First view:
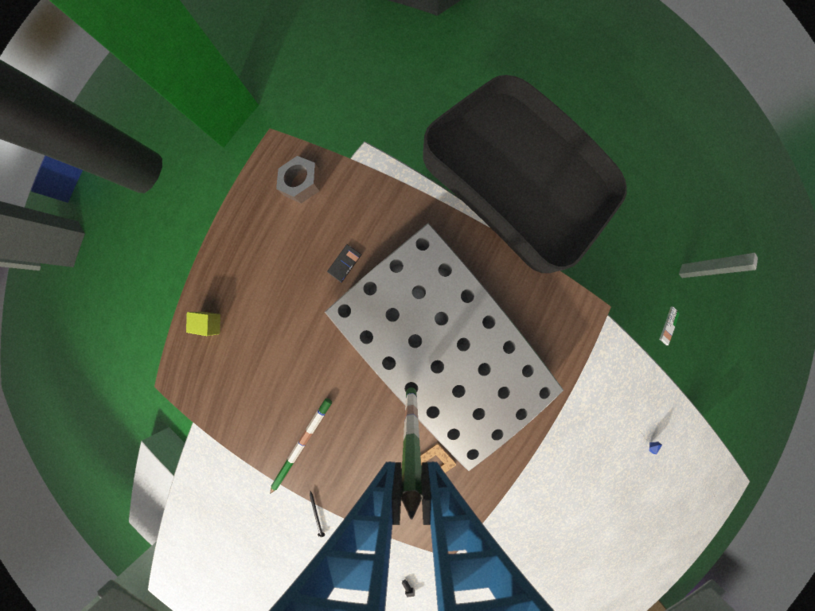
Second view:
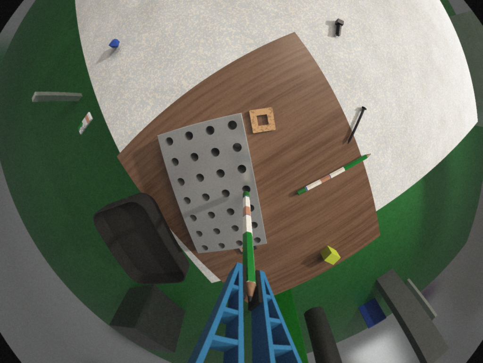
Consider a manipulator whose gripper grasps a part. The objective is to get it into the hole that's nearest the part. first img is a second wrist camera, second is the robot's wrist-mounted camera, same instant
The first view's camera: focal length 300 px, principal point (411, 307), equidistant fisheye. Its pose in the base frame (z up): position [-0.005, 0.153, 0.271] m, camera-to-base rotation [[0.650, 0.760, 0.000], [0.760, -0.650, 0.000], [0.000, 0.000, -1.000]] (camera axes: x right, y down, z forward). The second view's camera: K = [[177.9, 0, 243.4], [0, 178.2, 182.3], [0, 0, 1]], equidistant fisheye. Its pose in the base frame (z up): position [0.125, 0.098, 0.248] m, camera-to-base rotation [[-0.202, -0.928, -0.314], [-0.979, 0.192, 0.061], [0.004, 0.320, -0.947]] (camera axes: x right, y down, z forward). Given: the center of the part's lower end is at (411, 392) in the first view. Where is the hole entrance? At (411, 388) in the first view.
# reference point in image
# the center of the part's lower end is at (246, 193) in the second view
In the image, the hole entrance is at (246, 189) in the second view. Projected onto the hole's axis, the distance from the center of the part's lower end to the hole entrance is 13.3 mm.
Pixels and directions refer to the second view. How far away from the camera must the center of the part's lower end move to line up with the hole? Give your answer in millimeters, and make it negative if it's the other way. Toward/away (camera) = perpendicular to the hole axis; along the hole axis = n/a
-0.5

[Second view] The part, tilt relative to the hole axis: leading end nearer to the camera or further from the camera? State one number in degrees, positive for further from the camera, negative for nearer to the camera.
0

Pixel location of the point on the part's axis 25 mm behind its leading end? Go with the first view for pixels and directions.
(411, 402)

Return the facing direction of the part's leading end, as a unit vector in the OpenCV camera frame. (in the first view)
[0.00, 0.00, 1.00]

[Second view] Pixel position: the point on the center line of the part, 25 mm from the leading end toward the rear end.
(246, 202)

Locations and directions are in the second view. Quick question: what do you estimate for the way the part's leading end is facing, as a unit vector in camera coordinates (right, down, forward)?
[0.00, -0.32, 0.95]

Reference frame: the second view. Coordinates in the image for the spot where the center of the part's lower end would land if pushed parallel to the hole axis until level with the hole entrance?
(245, 189)

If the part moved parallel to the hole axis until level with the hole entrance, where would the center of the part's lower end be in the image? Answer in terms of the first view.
(411, 387)
